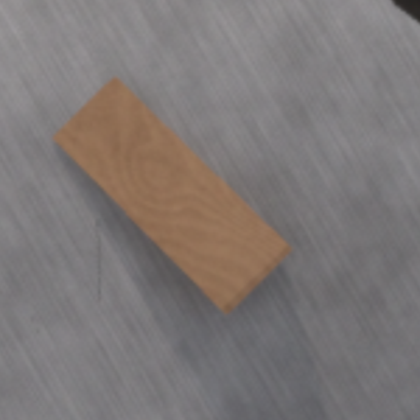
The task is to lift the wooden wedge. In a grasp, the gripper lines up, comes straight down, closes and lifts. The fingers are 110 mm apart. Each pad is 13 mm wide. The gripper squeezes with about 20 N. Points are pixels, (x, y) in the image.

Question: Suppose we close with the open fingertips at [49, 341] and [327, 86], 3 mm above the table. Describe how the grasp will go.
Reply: It's held firmly, and lifts cleanly.
